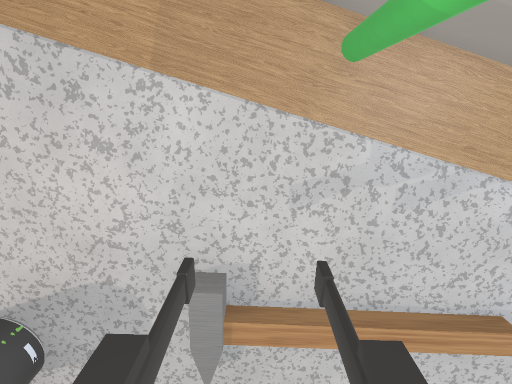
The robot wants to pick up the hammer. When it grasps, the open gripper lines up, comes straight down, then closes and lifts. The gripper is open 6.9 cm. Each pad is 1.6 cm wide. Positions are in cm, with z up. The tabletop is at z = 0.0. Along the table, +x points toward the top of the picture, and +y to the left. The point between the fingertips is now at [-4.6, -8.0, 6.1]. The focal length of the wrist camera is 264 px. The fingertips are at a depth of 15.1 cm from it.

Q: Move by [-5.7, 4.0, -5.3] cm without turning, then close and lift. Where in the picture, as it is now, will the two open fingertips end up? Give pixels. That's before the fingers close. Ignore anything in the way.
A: [166, 292] and [249, 294]

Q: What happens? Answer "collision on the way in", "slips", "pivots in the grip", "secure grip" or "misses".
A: secure grip

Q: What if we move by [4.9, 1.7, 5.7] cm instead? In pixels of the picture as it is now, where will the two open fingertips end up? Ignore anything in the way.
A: [87, 245] and [309, 250]

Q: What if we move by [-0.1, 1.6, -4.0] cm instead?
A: [185, 240] and [281, 242]

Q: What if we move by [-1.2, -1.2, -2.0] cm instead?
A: [221, 269] and [326, 272]

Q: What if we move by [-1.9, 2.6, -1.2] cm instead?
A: [160, 286] and [268, 288]

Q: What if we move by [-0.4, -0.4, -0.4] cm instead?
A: [204, 274] and [320, 276]

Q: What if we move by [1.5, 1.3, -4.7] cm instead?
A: [190, 215] and [285, 217]
